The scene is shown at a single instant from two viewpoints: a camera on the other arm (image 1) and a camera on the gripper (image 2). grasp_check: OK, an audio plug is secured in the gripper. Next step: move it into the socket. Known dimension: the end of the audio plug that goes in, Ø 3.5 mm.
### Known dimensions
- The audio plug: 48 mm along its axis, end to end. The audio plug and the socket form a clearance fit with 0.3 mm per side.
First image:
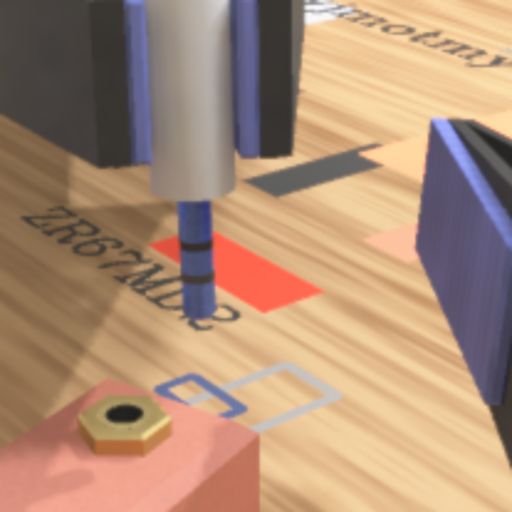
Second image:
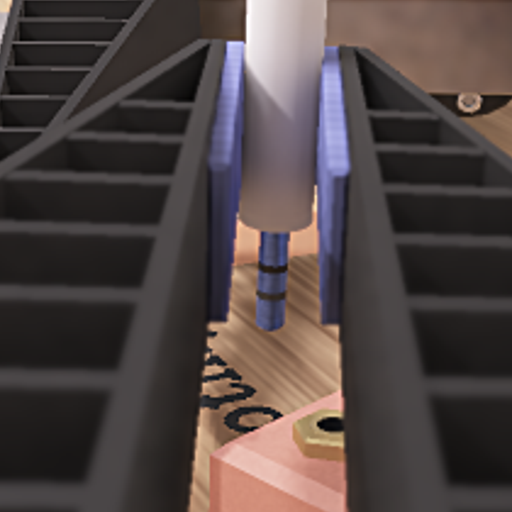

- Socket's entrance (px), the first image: [124, 414]
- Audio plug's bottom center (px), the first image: [199, 315]
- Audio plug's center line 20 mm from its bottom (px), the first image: [190, 128]
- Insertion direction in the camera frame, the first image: [-0.02, 0.89, 0.46]
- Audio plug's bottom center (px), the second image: [269, 326]
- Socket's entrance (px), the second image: [334, 425]
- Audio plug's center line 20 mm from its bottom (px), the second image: [278, 169]
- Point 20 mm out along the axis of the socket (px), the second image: [341, 272]
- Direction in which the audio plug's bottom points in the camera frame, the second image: [-0.10, 0.92, 0.39]
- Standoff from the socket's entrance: 1.21 cm
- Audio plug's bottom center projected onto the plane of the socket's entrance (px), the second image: [267, 417]
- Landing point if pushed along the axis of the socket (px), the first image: [201, 415]
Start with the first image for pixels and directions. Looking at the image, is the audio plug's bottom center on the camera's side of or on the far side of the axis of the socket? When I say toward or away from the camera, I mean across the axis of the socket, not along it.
Camera's side
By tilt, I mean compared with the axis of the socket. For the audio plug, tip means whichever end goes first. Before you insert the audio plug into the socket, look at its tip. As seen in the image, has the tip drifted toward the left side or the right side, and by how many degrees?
The right side, 2 degrees
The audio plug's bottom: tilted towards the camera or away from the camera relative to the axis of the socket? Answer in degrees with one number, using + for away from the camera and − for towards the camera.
-3
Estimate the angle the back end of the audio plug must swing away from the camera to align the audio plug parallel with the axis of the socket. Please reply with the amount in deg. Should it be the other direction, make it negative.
-3
